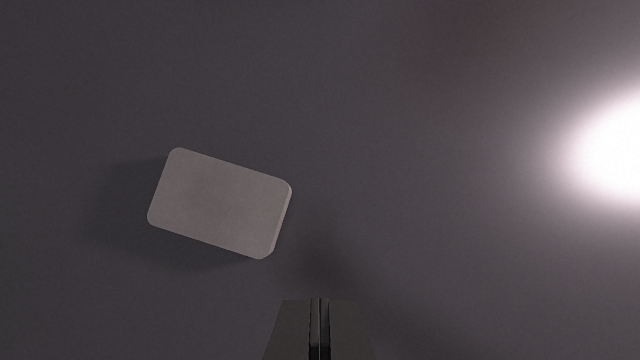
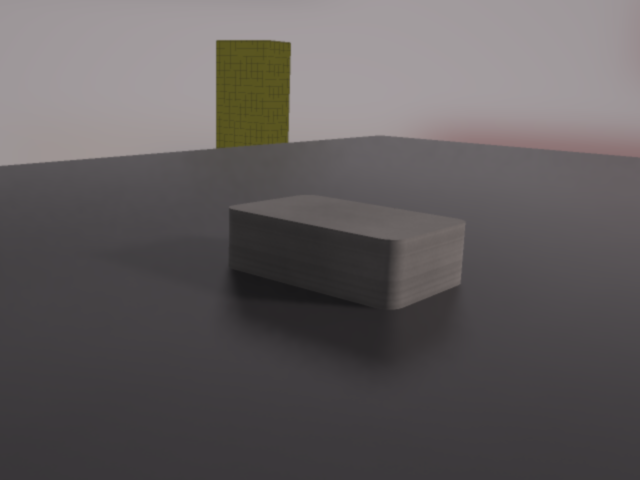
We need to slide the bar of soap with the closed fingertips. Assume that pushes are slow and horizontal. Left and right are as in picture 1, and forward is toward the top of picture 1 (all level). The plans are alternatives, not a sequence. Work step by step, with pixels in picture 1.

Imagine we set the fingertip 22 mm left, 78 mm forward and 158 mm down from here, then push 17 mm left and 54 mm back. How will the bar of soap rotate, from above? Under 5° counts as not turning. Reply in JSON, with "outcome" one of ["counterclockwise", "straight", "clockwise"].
Center of mass: (223, 203)
Path: (288, 147) to (262, 225)
Looking along the push, its line passes 31 mm left of the center of mass.
Pushing on the left turns it clockwise.
Answer: {"outcome": "clockwise"}

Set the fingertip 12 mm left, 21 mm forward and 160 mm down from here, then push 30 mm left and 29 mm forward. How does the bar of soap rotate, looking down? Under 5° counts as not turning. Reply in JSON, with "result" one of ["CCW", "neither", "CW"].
Center of mass: (223, 203)
Path: (303, 228) to (260, 186)
Looking along the push, its line passes 26 mm right of the center of mass.
Pushing on the right turns it counterclockwise.
Answer: {"result": "CCW"}

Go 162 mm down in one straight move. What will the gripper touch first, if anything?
Path of the gripper's tip: (319, 323) to (319, 260)
Height above the table: 173 mm to 11 mm
Nothing is in the way.
Answer: Nothing
